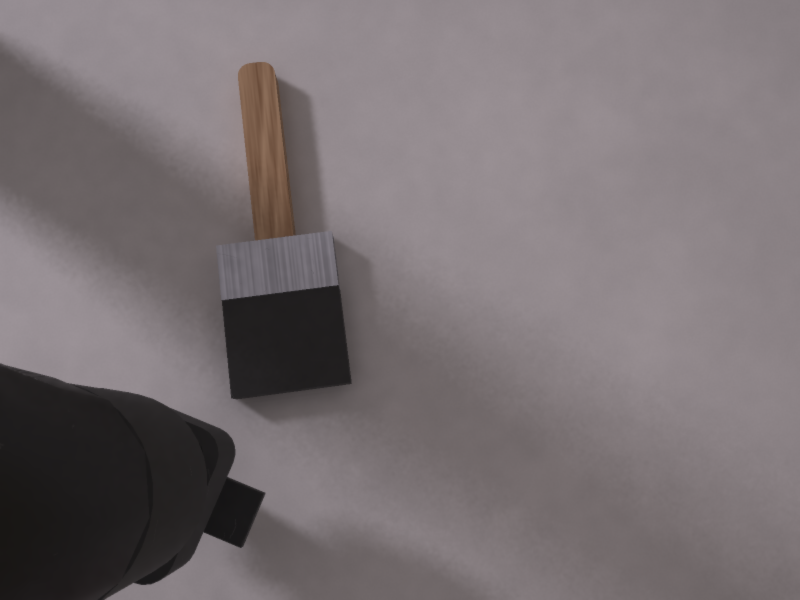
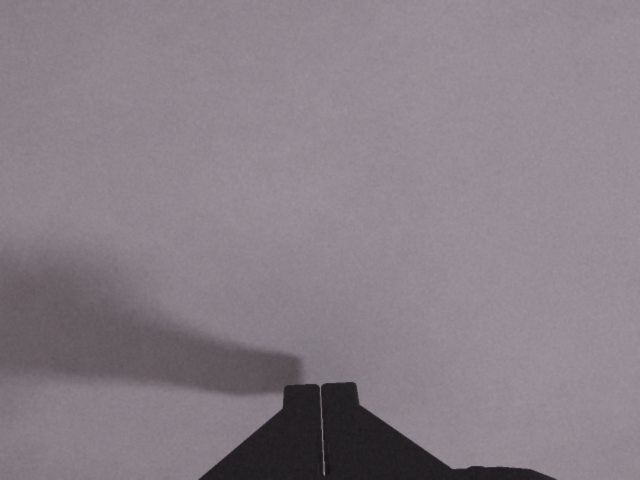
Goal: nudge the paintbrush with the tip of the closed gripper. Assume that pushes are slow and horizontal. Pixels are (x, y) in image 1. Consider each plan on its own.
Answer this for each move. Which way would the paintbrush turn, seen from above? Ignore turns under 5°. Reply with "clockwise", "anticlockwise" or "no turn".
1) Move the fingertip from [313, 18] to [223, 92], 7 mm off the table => anticlockwise
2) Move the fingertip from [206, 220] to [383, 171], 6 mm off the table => clockwise
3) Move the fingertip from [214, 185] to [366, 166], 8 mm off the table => clockwise
